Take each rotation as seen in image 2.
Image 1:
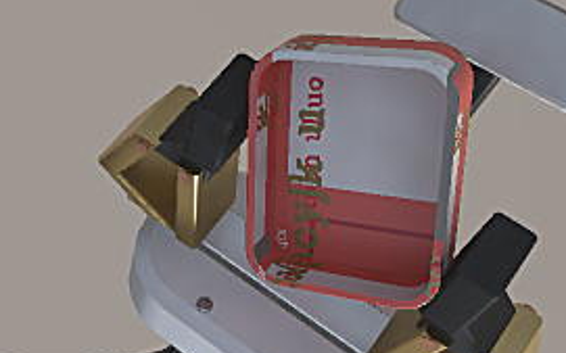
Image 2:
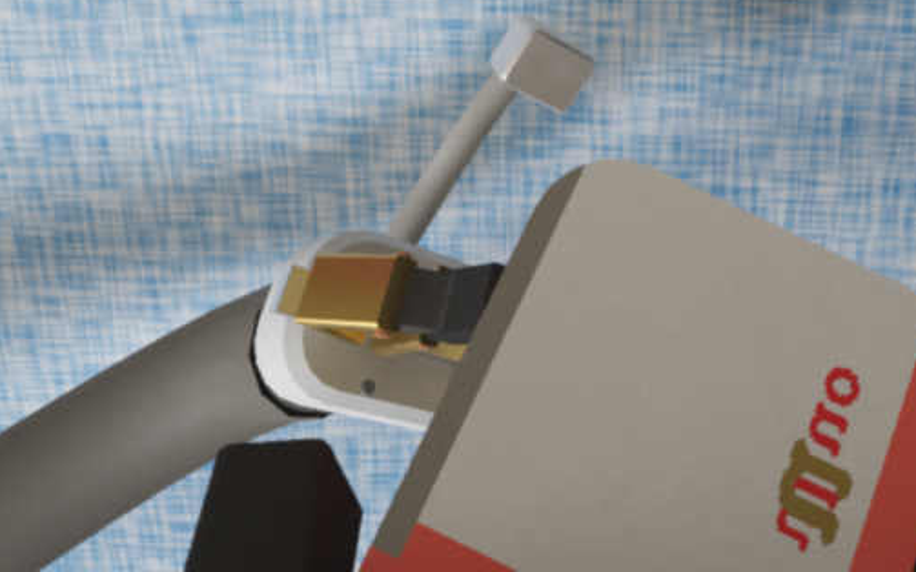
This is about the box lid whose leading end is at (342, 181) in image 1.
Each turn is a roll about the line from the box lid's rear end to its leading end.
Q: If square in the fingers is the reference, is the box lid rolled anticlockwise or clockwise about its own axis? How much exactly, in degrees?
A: clockwise, 27°
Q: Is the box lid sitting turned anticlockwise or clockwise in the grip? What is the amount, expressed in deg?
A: clockwise, 27°
